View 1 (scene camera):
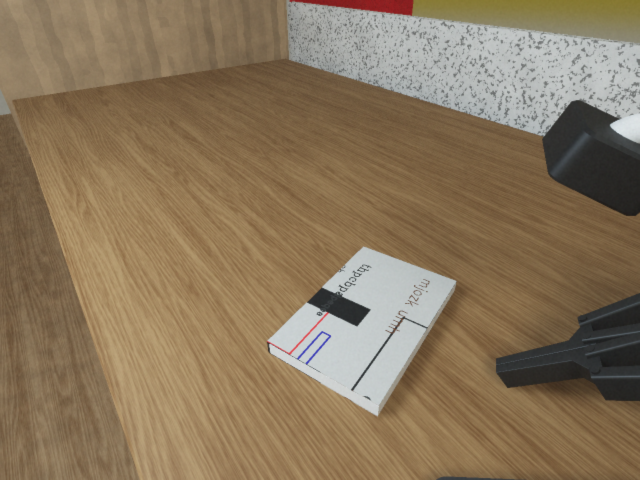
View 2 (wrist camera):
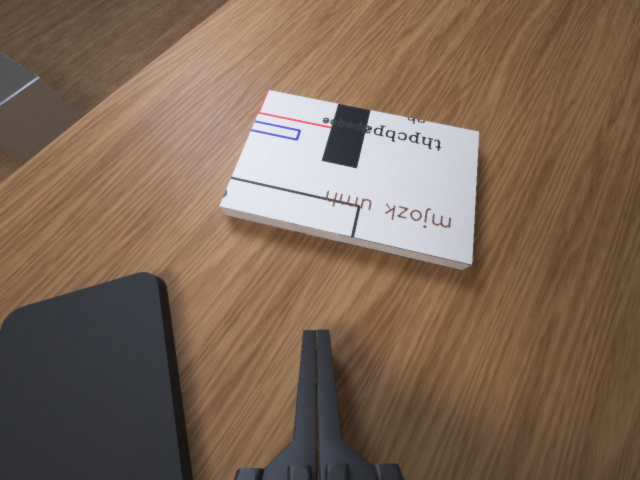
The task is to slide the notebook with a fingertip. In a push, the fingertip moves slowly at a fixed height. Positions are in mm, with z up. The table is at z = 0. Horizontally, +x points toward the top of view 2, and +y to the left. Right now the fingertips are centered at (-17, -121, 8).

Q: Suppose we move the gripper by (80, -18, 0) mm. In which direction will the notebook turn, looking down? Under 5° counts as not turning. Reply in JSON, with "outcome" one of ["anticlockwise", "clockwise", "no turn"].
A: {"outcome": "no turn"}

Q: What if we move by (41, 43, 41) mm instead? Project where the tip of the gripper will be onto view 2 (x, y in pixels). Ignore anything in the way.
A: (206, 228)

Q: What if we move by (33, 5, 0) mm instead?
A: (306, 273)

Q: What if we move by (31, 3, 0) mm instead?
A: (311, 276)
